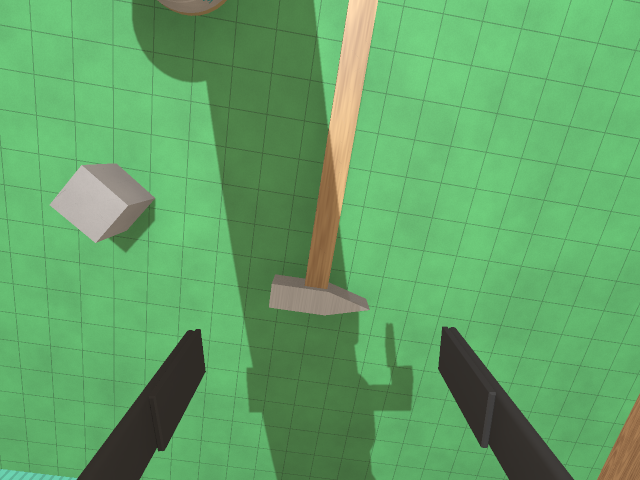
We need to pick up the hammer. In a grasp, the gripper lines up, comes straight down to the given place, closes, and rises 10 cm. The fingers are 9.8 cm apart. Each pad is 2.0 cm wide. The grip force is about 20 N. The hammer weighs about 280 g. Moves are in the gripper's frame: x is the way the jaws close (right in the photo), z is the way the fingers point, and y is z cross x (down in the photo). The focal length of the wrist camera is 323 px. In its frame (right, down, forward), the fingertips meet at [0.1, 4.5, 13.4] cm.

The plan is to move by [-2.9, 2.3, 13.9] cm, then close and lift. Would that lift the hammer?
Yes.

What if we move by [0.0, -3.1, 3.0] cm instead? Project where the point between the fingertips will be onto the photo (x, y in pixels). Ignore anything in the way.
[320, 255]

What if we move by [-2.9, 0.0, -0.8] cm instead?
[247, 361]
